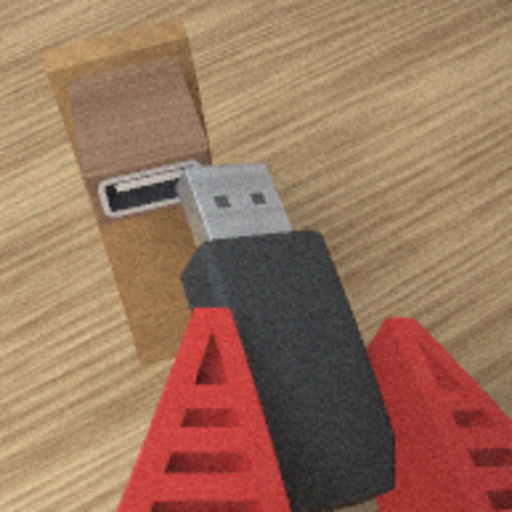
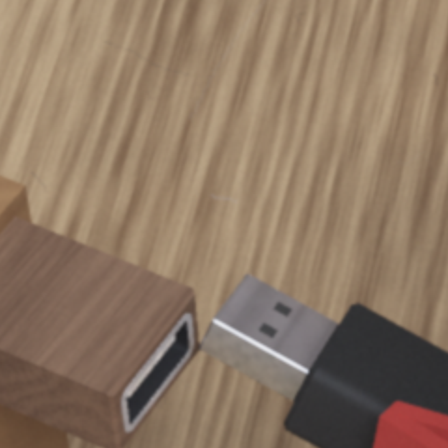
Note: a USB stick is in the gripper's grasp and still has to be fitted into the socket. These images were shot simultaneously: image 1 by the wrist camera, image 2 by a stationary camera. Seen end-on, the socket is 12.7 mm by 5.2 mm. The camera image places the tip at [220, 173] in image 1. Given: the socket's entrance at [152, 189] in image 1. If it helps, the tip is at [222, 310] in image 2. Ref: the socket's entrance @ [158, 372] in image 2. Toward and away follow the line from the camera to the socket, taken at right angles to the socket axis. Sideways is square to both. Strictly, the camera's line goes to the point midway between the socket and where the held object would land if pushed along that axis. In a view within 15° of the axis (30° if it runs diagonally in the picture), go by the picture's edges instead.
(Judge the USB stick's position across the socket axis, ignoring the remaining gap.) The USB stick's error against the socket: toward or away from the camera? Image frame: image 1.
Toward
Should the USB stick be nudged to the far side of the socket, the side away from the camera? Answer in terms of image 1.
Yes
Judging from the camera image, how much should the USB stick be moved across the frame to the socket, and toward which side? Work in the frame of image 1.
9 mm toward the left
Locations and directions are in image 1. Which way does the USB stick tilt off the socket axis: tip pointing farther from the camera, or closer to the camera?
Closer
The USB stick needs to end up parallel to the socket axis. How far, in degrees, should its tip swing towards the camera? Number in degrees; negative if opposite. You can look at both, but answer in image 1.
-18
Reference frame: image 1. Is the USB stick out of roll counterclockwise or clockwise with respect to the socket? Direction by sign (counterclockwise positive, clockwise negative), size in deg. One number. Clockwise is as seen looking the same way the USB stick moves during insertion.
-22
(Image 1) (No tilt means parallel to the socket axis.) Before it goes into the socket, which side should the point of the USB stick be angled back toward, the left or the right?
It should be angled back toward the right.
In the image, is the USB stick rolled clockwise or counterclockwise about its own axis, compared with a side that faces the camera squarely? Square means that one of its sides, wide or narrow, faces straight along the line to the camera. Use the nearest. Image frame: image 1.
Clockwise
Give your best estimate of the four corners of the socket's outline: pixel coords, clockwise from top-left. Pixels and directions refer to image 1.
[103, 185], [194, 164], [199, 192], [111, 212]
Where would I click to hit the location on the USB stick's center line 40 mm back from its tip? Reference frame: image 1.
[321, 467]
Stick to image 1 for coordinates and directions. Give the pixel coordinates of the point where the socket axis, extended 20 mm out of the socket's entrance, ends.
[177, 298]
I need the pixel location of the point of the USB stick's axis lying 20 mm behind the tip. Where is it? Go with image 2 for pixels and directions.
[381, 397]
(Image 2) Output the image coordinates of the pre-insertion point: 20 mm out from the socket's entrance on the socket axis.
[318, 439]
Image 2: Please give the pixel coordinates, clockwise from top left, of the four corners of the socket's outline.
[186, 318], [189, 349], [129, 427], [125, 395]
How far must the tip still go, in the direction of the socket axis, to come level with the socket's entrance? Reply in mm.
3 mm
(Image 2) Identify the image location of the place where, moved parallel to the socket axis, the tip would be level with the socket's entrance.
[200, 301]
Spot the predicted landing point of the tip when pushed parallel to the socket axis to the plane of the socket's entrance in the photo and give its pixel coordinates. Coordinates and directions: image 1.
[215, 160]
